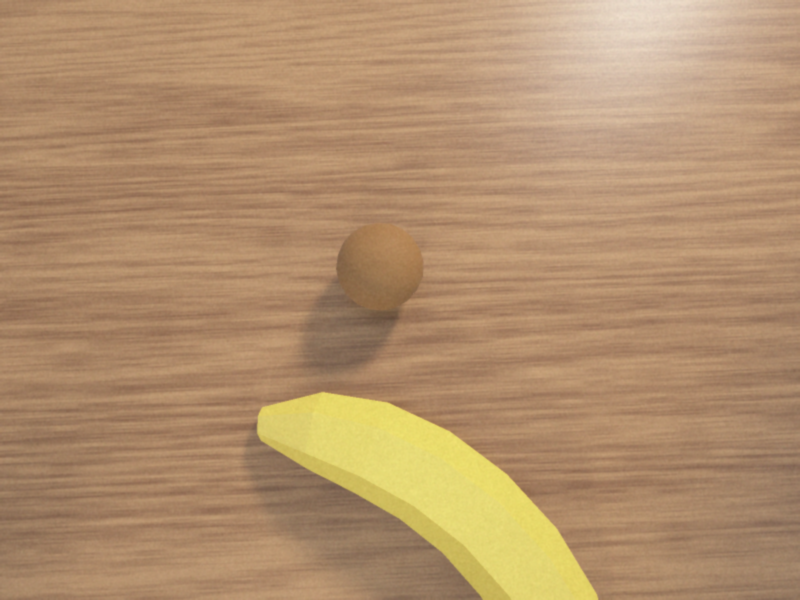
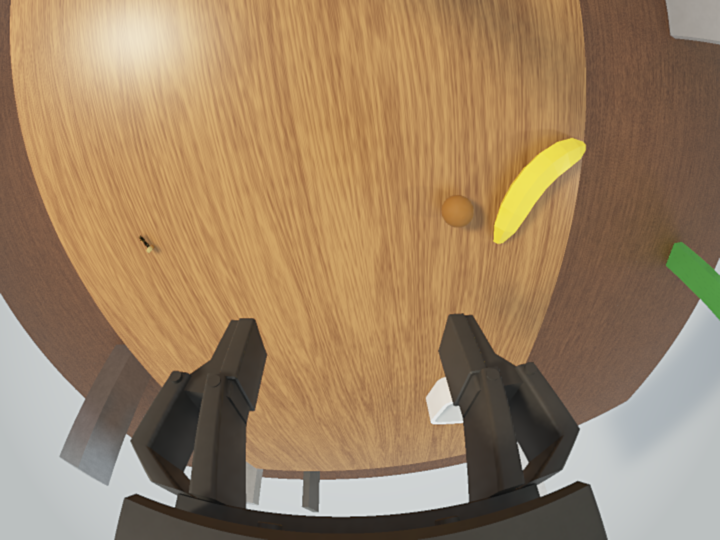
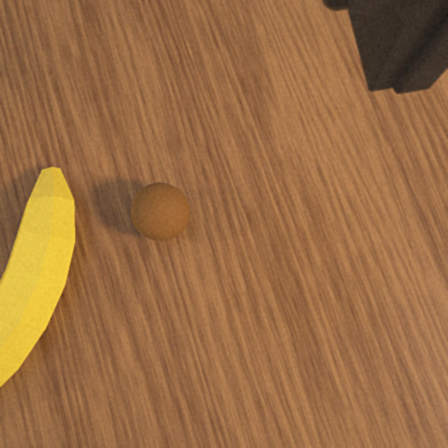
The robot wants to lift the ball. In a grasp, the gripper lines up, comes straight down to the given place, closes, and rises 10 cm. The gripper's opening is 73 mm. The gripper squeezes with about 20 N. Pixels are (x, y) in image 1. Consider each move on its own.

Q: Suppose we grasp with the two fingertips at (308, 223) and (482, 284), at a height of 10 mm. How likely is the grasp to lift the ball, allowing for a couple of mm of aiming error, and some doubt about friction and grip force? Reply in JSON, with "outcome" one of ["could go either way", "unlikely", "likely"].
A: {"outcome": "likely"}

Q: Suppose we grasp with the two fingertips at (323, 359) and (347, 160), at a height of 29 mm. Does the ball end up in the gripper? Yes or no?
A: No

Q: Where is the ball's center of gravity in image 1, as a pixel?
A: (380, 266)

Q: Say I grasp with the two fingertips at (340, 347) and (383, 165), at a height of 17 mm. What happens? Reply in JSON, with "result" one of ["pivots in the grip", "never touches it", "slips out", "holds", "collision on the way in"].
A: {"result": "holds"}
